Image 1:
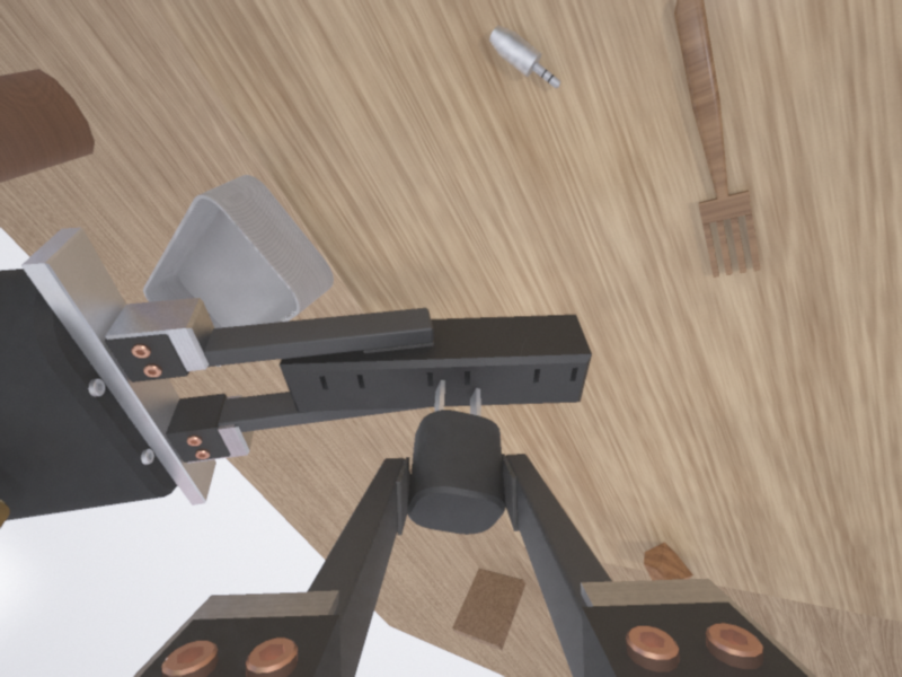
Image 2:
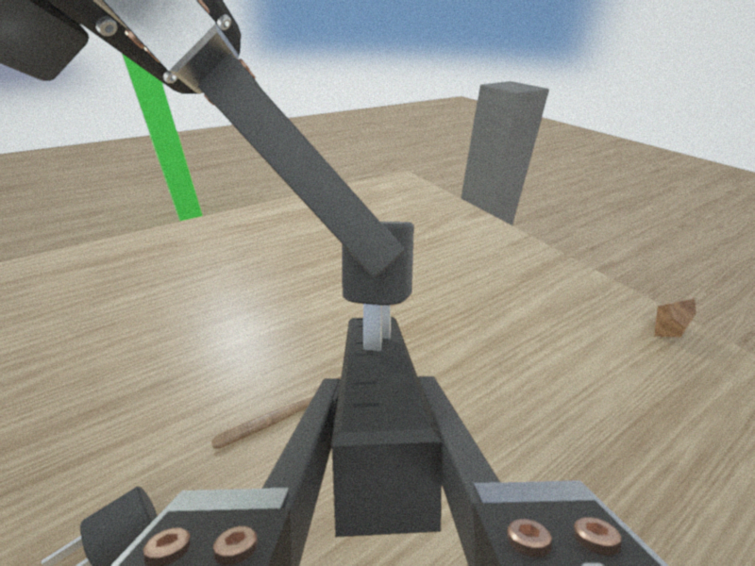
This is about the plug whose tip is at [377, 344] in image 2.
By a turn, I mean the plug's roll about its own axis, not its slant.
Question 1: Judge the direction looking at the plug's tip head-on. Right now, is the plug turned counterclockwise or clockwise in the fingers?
Counterclockwise

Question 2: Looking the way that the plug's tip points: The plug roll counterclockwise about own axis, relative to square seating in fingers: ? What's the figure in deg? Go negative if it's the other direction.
-19
